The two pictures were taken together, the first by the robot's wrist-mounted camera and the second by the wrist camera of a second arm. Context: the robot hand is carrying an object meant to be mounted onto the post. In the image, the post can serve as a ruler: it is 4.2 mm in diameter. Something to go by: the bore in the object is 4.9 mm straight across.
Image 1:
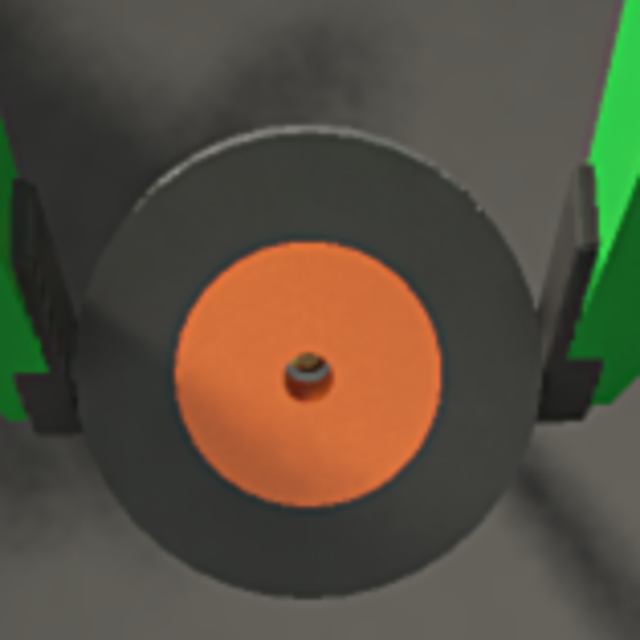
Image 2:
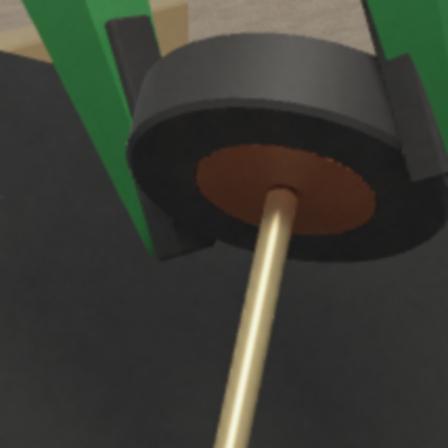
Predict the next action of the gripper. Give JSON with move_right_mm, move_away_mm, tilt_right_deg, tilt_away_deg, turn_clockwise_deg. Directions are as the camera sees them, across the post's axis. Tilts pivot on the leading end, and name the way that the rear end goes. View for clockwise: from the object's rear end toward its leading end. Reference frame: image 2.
{"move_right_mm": -0.2, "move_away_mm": -0.2, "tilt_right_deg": 0, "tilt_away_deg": 0, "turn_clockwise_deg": 0}
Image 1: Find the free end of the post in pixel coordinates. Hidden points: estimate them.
(307,354)
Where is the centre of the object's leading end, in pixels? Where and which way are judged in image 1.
(307,357)
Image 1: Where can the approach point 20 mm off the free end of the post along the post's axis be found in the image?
(308,396)
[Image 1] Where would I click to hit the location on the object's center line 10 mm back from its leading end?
(308,378)
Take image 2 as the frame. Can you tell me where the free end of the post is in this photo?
(283,192)
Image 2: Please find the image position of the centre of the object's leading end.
(285,193)
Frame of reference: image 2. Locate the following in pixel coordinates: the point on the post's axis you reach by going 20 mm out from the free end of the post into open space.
(309,66)
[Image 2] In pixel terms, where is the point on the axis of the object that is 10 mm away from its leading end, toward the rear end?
(298,128)
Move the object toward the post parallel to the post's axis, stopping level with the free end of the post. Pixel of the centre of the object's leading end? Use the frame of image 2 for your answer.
(284,194)
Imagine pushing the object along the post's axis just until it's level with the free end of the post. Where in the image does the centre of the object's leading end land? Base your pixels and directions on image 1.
(307,357)
